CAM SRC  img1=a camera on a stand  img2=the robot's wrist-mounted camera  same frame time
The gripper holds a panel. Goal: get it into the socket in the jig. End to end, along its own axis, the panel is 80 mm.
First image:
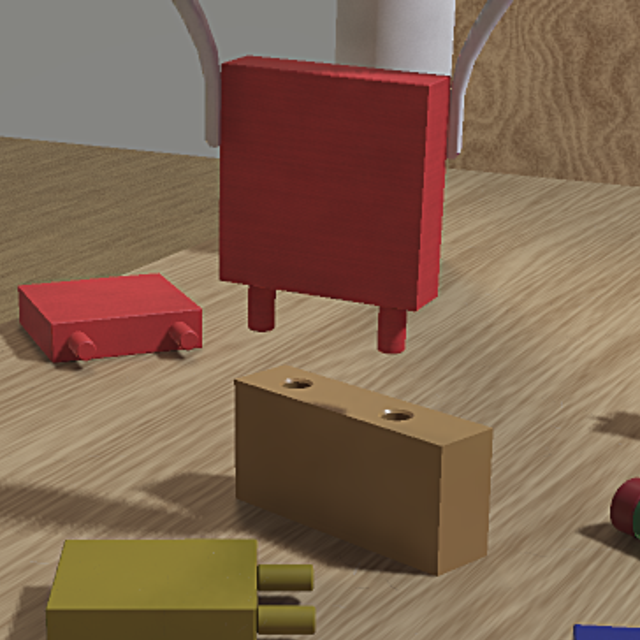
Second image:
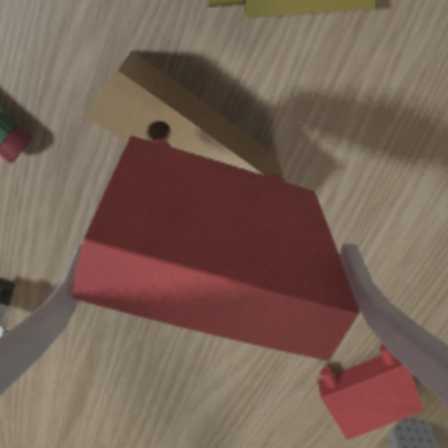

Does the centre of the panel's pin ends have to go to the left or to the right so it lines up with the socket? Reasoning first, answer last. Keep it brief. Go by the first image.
Leading end at [325, 339], socket at [344, 398]
Gap along the axis ≈ 21.1 mm
Pushed straight in, it lands at [324, 405]
Its miss has a component of 20.3 px to the left
Scale that way ≈ 3.25 px/mm
Offset = 20.3 / 3.25 = 6.2 mm
So: right

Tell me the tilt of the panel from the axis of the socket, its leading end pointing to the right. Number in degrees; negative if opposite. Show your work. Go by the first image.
Leading end at [325, 339]
50 mm back along its center line: [330, 174]
If it were straight, that would be at [326, 173]
The difference has a component of 4.4 px to the right
At about 3.44 px/mm, that's 4.4 / 3.44 = 1.3 mm
Its rear end leans asin(1.3 / 50) = 1° that way, so its leading end points to the left
So: -1

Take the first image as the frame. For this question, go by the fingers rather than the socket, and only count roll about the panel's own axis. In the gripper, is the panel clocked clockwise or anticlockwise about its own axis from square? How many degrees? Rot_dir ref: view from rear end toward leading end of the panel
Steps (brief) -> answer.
Across its leading end, its midline runs from [249, 326] to [403, 352]
Square in the fingers, that would run from [241, 334] to [409, 344]
So it's rolled about 18° clockwise
So: clockwise, 18°

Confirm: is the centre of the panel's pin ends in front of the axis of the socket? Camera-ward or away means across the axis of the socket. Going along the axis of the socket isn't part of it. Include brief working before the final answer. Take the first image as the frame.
The first image: leading end at [325, 339], socket at [344, 398]
The second image: leading end at [217, 166], socket at [202, 162]
Let g be the gap along the axis, d the offset away from the first image's camera, and s the offset to the right in the first image
s ≈ -6.2 mm
In the first image it looks 17.8 mm out along the axis: 0.95 g + 0.31 d = 17.8
In the second image it looks 1.5 mm out along the axis: 0.4 g + 0.91 d + 0.1 s = 1.5
Solving: g = 21.0 mm, d = -6.9 mm
So: yes

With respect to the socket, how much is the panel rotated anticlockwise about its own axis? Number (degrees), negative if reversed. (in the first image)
20

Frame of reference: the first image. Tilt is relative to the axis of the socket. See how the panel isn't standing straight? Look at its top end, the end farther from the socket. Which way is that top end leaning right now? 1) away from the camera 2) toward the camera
2

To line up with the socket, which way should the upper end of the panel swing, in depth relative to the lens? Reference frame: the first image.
Away from the lens
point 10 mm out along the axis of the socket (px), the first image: [345, 367]
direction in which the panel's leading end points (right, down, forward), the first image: [-0.02, 0.91, 0.41]
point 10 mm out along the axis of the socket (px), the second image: [202, 172]
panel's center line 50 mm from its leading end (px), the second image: [217, 238]
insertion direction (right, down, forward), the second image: [-0.04, -0.55, 0.84]
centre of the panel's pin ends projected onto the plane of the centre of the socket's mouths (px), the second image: [216, 144]
